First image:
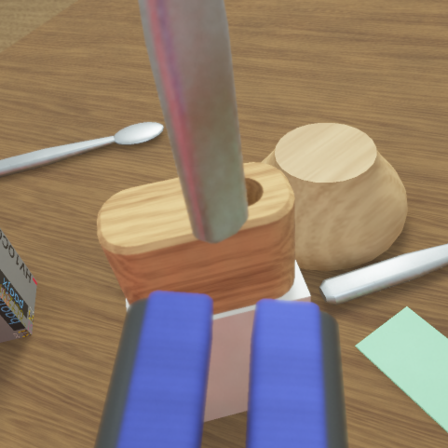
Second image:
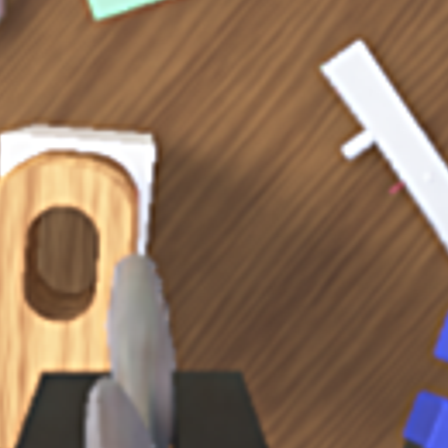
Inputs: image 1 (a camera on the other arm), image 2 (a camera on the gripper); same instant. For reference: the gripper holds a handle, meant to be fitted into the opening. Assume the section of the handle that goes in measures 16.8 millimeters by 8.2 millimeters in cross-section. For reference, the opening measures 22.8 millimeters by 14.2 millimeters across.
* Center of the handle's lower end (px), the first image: [222, 233]
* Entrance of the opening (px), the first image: [226, 195]
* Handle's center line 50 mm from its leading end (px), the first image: [190, 53]
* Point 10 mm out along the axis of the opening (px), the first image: [222, 168]
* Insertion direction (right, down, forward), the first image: [0.09, 0.65, 0.76]
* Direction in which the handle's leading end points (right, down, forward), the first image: [0.09, 0.65, 0.76]
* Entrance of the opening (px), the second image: [61, 264]
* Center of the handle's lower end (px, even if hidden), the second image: [141, 293]
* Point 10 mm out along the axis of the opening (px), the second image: [57, 271]
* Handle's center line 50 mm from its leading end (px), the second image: [141, 348]
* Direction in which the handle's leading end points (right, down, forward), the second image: [0.00, -0.21, 0.98]
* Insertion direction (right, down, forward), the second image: [0.00, -0.21, 0.98]
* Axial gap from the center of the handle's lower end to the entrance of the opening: 0.1 mm
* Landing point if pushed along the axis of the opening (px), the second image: [141, 293]
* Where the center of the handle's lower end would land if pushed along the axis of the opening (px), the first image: [222, 233]
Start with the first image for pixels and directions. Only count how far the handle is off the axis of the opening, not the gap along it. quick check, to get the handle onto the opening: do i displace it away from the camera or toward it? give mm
away from the camera, 16.0 mm
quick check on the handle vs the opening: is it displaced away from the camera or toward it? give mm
toward the camera, 16.0 mm
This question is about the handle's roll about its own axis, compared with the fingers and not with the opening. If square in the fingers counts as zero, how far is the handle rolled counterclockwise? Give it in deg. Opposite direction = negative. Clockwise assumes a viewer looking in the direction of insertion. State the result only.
15
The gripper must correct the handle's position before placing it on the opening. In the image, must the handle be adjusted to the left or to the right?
To the right
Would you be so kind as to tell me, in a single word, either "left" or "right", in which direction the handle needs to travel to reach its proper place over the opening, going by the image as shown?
right
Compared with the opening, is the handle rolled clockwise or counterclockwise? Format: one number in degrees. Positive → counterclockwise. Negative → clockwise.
20
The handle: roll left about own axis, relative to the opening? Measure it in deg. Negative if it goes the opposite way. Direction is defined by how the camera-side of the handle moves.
-20
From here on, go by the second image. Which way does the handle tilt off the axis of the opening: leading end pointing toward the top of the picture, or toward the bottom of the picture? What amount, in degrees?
0 degrees
